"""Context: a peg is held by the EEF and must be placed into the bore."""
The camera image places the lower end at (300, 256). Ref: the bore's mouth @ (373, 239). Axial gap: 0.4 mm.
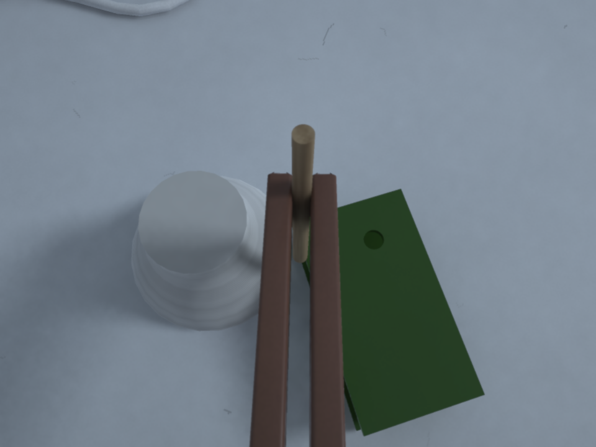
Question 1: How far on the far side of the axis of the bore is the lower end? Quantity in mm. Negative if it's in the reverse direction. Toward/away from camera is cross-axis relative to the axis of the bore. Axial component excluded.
-11.7

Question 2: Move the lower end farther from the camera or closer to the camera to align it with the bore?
farther

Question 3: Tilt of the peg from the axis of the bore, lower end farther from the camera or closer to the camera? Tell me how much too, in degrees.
closer, 6°

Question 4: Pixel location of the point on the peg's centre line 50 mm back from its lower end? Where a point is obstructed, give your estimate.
(302, 176)

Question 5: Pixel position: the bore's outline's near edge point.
(371, 249)

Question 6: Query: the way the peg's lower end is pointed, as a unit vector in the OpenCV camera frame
[-0.01, 0.41, 0.91]

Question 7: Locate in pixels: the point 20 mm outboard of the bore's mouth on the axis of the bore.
(384, 219)

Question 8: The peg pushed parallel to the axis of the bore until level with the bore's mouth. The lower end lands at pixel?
(300, 256)

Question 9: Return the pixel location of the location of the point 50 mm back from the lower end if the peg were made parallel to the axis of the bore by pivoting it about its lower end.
(300, 198)
